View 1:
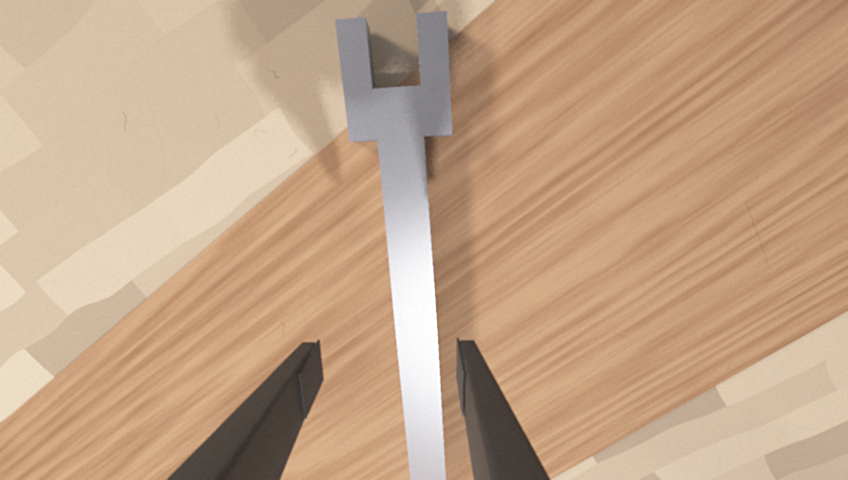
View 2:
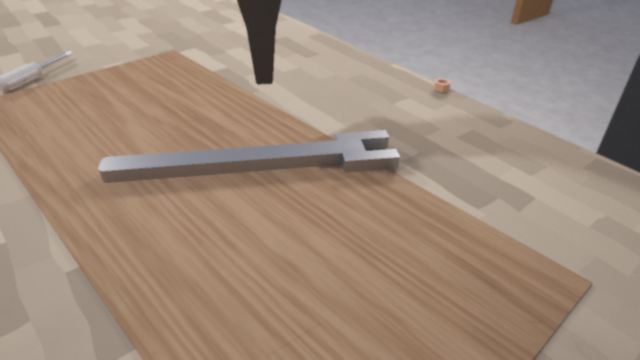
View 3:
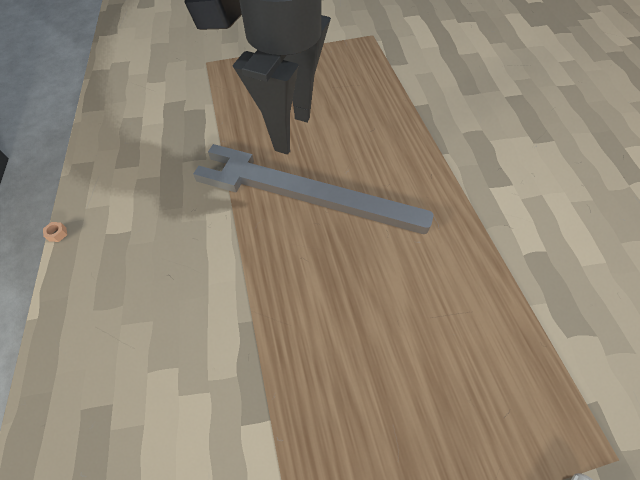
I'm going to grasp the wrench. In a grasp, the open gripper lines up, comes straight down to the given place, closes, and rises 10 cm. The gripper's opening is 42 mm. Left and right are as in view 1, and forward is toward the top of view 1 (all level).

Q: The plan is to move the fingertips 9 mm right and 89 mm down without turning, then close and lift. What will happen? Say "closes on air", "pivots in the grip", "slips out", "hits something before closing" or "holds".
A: holds

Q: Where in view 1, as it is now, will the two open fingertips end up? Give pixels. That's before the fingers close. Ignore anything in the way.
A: [384, 266] and [457, 265]
